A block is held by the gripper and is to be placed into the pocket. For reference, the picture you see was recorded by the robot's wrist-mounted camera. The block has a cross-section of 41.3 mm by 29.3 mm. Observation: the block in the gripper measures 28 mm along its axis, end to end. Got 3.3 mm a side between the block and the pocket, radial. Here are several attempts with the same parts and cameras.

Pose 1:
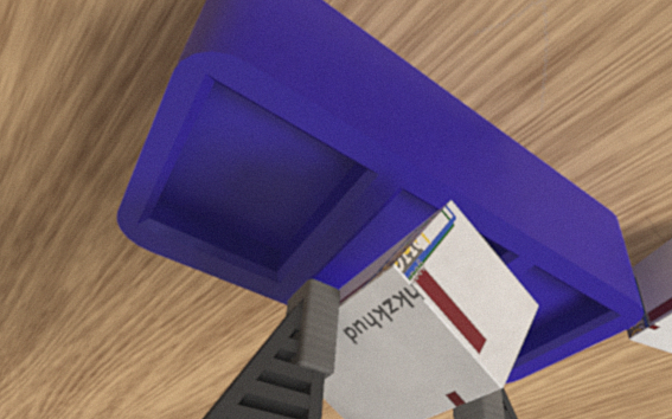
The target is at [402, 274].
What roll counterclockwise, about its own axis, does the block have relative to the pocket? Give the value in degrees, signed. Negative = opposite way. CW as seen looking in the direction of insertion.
-2.7

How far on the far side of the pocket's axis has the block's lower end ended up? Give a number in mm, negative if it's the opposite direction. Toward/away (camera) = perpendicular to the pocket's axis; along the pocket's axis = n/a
-16.7

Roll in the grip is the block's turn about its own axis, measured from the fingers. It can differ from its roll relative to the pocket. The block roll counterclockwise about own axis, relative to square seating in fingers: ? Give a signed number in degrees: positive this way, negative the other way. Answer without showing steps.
-2.7

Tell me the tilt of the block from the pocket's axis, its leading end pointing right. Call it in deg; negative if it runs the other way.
23.1

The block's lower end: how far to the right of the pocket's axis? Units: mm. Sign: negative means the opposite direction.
7.3

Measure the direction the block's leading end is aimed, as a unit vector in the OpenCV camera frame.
[0.42, -0.55, 0.72]

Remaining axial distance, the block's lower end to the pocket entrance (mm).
19.5 mm

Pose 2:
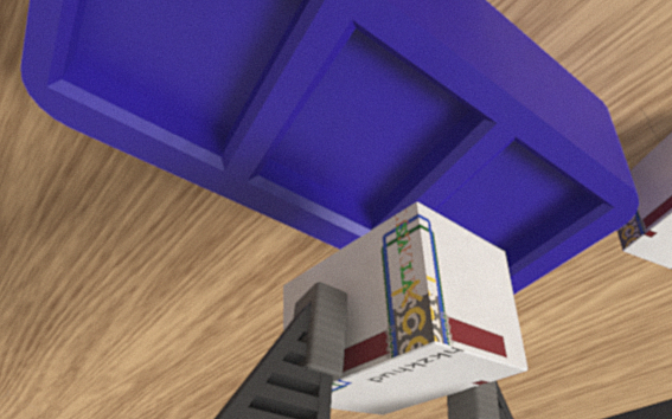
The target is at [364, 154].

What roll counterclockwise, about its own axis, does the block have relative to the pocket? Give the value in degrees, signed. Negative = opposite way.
-9.8

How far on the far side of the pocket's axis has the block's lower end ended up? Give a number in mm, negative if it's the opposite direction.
5.6

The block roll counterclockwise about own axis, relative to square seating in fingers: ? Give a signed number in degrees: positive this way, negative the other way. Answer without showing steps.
-10.3

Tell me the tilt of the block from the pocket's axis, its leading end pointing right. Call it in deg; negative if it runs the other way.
-6.2

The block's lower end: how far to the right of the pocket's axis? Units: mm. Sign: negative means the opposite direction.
7.2

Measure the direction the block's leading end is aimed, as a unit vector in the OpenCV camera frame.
[-0.10, -0.92, 0.38]

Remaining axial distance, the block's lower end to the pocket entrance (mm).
31.1 mm

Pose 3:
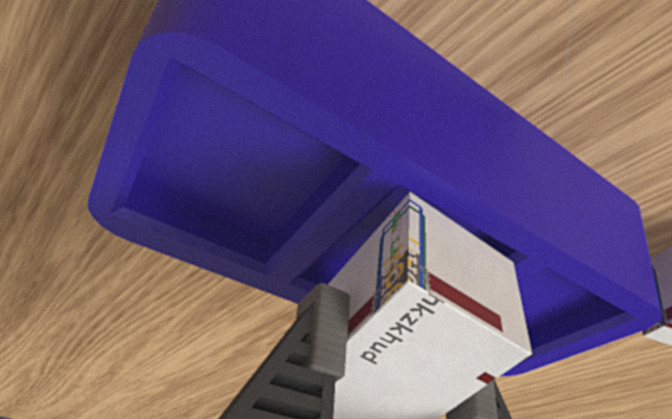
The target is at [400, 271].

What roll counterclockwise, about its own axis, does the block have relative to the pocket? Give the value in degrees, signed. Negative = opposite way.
0.0

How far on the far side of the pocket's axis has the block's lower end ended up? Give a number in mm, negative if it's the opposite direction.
-9.8

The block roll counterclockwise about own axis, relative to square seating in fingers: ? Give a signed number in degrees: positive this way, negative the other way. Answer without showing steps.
-1.1

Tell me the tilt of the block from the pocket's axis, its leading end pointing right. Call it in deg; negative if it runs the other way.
-1.4

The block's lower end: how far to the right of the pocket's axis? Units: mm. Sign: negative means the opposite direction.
1.4

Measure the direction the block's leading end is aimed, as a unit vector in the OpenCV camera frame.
[0.02, -0.71, 0.71]

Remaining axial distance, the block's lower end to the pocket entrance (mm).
10.3 mm
